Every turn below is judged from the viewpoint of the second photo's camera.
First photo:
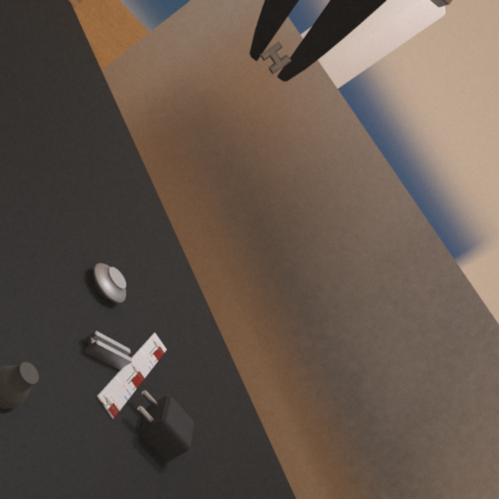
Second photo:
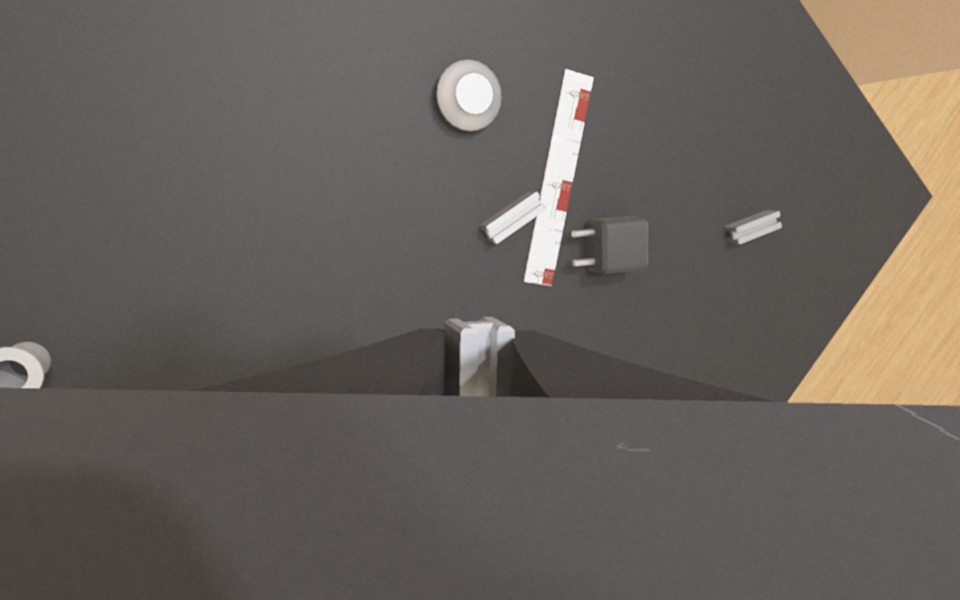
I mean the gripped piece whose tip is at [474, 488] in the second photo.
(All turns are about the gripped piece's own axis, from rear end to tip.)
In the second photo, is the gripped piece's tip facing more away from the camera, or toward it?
away
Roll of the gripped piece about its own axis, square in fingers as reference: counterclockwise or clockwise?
counterclockwise
